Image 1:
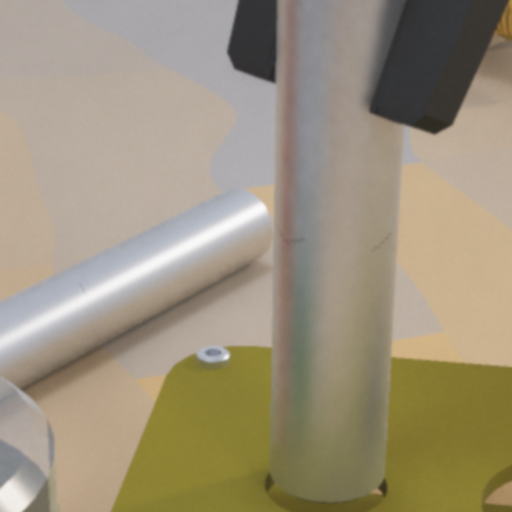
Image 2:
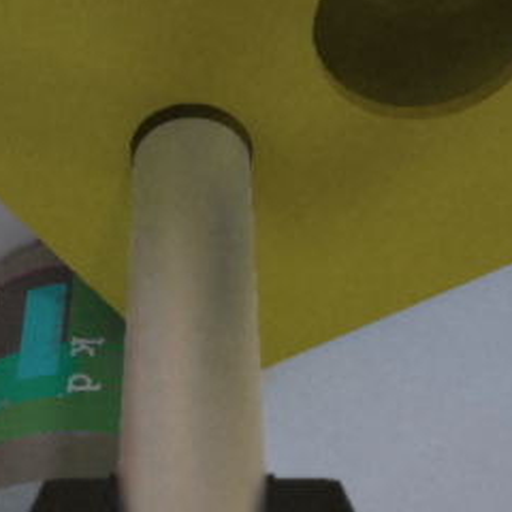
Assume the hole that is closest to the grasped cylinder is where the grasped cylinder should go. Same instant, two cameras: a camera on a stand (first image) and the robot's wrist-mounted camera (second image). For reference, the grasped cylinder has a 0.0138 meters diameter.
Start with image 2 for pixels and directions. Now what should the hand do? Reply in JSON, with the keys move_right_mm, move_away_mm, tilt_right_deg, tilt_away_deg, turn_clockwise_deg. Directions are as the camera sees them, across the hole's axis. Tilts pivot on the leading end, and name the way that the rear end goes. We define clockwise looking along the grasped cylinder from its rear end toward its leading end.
{"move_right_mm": -0.1, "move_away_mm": 0.0, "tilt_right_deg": 0, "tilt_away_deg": 0, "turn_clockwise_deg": 0}

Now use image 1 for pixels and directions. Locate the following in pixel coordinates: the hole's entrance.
[326, 485]

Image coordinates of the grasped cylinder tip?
[326, 475]

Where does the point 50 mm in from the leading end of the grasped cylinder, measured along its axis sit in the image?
[341, 70]

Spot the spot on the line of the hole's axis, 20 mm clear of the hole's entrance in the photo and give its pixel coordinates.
[331, 336]

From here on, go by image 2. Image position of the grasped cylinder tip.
[191, 160]

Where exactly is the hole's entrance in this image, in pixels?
[191, 152]

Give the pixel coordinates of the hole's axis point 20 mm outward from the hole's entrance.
[190, 270]

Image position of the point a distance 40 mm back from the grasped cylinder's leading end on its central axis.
[191, 429]

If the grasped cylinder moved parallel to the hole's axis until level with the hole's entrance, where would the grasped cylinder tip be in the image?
[192, 152]

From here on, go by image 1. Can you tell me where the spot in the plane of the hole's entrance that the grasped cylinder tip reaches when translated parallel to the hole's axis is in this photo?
[326, 485]

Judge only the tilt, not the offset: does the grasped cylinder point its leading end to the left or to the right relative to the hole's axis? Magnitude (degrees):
0°
